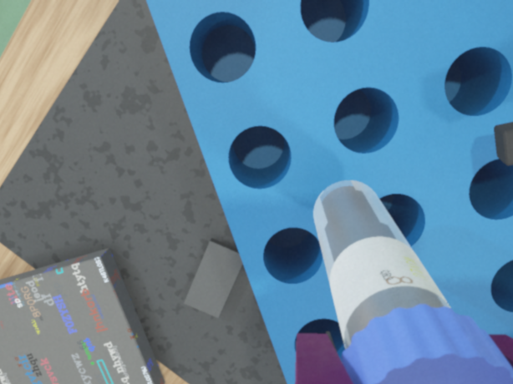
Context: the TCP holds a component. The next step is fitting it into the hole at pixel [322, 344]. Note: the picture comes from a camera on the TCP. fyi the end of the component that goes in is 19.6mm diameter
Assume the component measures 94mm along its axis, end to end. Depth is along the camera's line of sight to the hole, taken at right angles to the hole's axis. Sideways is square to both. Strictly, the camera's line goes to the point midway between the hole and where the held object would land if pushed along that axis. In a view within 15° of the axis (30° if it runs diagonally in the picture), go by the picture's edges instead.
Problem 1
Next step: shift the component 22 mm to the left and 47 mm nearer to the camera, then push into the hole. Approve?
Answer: No. That move goes the wrong way. Tilt the component's tail end 3° to the right and 4° nearer to the camera, pivoting on its tip. Move the component 22 mm to the left and 47 mm further from the camera. Then push it straight in.
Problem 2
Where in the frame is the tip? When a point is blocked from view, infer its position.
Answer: (346, 211)
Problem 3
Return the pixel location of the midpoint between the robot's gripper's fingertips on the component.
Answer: (397, 349)
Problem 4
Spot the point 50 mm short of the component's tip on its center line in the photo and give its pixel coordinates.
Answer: (378, 286)
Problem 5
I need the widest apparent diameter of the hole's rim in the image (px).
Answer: 57 px
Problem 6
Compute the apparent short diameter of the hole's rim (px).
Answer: 50 px
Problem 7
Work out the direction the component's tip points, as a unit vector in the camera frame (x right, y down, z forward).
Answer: [0.05, -0.38, 0.92]
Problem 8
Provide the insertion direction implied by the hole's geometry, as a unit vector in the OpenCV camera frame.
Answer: [0.03, -0.30, 0.95]
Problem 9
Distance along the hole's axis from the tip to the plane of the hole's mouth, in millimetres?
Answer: 17 mm
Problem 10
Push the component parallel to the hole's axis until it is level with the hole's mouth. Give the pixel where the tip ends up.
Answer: (337, 199)
